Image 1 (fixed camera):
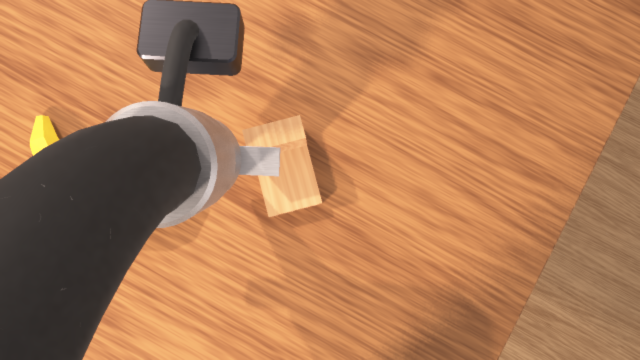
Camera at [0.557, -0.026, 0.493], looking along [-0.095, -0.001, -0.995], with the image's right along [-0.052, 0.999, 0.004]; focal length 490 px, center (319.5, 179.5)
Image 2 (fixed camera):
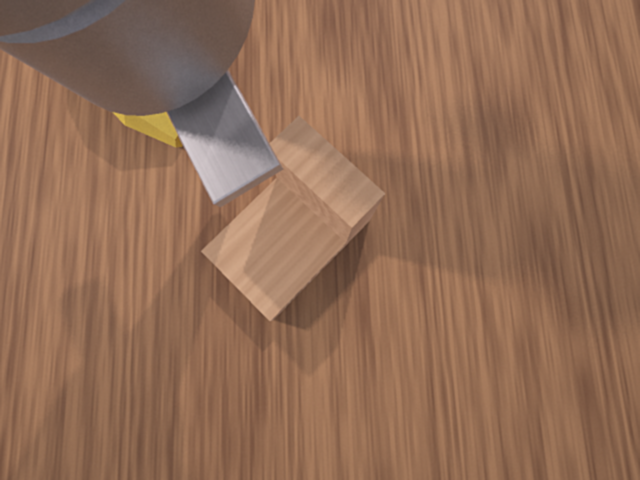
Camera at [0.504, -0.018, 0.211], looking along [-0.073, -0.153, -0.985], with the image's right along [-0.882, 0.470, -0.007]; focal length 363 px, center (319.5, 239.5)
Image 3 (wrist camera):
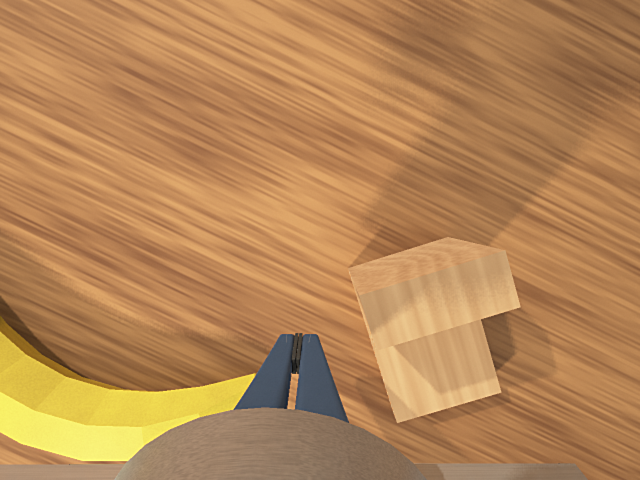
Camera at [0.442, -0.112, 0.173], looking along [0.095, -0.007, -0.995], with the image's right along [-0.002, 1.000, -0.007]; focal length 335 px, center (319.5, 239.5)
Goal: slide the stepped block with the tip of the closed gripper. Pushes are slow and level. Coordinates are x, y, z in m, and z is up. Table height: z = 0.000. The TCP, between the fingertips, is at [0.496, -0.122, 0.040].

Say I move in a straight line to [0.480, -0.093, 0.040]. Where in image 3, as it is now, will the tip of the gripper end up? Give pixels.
[369, 302]

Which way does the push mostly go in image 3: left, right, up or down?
right

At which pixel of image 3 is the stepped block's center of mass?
[422, 312]

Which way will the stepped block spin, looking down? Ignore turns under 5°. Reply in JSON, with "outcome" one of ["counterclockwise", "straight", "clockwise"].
{"outcome": "clockwise"}
